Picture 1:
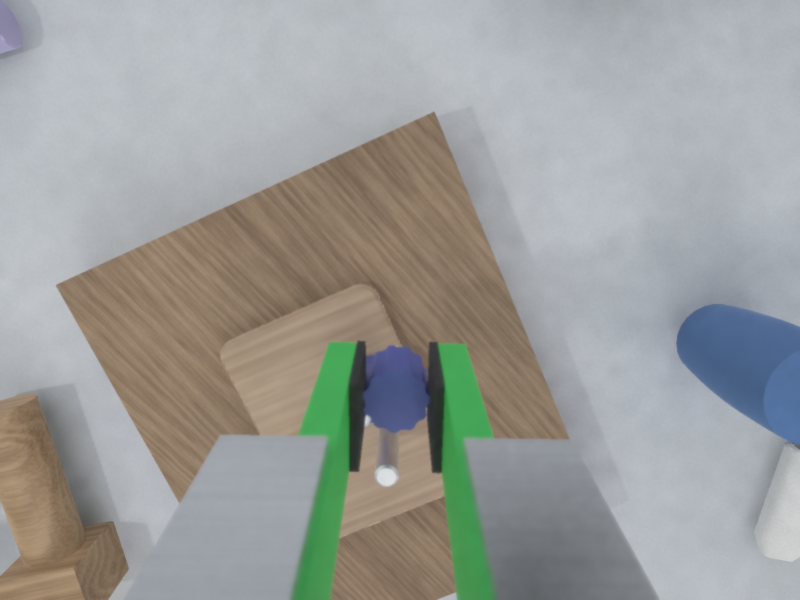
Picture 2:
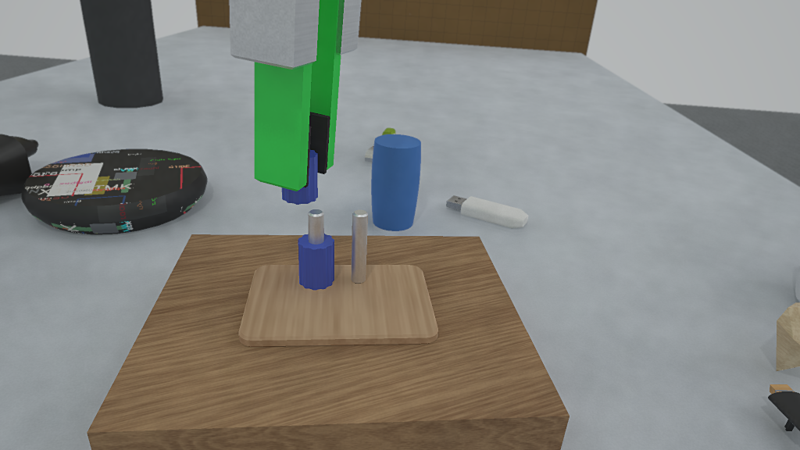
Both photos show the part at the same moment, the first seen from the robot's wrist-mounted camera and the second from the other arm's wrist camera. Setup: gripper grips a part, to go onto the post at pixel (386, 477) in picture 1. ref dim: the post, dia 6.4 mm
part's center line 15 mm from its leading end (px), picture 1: [396, 394]
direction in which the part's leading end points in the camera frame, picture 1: [0.00, -0.21, 0.98]

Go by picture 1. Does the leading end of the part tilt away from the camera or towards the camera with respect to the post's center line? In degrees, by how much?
0°
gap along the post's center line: 0.2 mm
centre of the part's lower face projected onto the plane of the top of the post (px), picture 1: [396, 373]
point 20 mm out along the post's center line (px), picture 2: [361, 165]
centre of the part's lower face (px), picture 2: [299, 197]
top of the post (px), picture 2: [360, 212]

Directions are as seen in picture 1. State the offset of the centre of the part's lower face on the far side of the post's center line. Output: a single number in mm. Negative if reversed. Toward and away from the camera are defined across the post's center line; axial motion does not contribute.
-28.6

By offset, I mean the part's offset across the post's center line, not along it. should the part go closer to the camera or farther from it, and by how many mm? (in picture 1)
farther from the camera, 28.6 mm
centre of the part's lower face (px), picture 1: [396, 373]
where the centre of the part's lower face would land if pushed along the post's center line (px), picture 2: [299, 197]
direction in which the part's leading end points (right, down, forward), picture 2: [-0.06, 0.90, 0.44]

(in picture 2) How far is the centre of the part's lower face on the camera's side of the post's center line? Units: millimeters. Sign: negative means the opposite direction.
-14.3

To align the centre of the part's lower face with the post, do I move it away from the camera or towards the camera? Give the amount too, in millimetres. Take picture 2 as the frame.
towards, 14.3 mm

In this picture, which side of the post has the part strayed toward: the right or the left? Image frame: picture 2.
It has strayed toward the left.

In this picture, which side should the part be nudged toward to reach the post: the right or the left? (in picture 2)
It should be nudged toward the right.
